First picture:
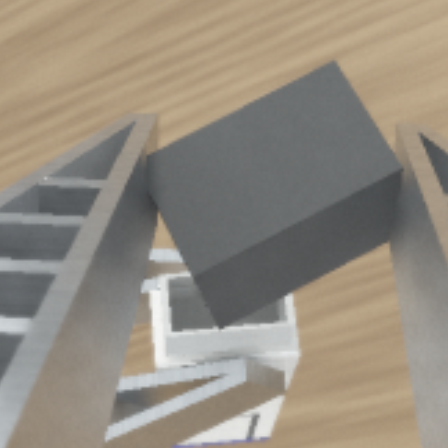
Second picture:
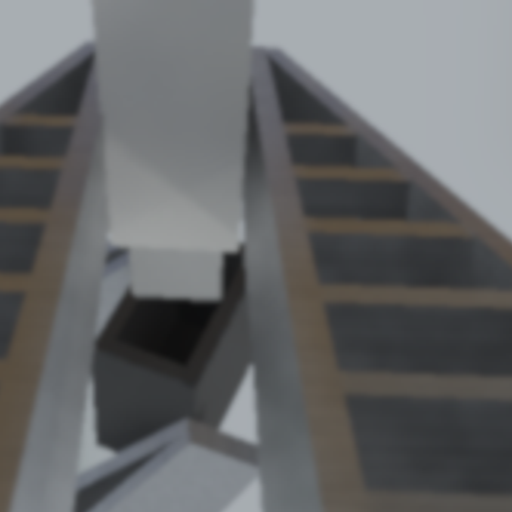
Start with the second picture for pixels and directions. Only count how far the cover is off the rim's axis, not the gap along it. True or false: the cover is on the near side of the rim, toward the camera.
False
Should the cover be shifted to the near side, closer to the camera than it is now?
Yes
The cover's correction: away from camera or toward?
Toward the camera.
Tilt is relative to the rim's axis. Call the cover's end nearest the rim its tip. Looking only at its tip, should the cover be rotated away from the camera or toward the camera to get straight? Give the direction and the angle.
Toward the camera, 8°
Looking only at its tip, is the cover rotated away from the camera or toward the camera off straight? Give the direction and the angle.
Away from the camera, 8°
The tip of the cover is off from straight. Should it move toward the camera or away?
toward
